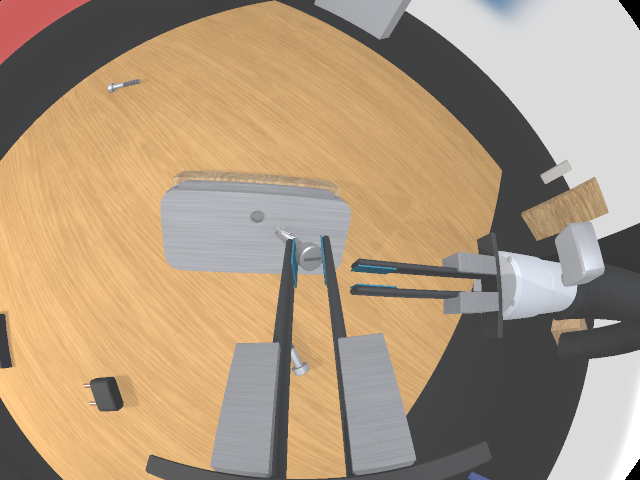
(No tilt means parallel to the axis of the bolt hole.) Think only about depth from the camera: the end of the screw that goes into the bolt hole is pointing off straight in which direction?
Away from the camera
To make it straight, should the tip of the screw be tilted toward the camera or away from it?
The tip should be tilted 2° toward the camera.
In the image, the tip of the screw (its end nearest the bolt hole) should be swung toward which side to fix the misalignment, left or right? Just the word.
right
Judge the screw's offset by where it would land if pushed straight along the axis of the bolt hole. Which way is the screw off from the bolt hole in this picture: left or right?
right
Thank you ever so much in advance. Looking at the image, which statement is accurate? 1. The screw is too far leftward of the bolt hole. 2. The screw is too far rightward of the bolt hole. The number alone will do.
2
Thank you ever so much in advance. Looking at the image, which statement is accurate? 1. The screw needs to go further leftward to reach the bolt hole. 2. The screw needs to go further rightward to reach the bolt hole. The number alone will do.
1
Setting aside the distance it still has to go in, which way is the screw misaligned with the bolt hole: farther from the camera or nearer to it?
Farther
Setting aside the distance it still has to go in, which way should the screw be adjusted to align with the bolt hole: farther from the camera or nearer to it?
Nearer
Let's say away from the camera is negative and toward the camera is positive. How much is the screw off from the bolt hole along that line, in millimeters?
-12 mm
